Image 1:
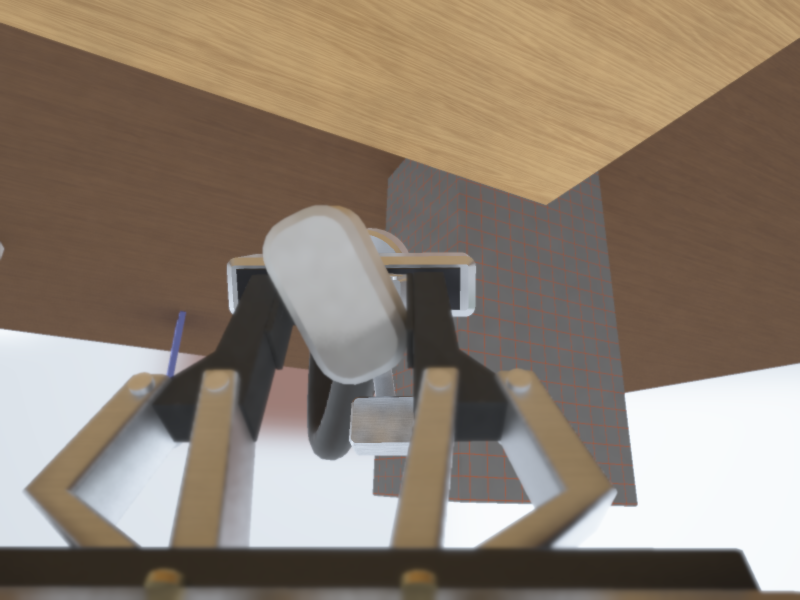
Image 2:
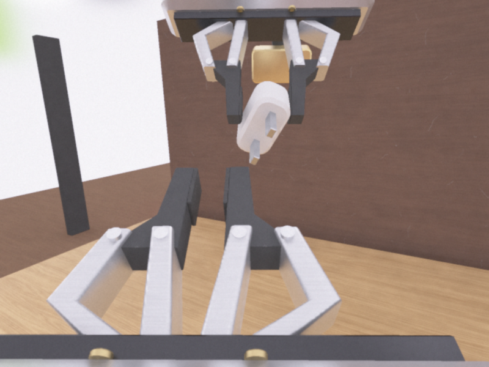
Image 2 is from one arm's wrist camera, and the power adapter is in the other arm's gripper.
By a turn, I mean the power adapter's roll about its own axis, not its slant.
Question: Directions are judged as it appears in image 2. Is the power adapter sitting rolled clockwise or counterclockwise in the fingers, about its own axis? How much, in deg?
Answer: Clockwise, 25.0°
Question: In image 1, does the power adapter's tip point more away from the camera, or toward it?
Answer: Away
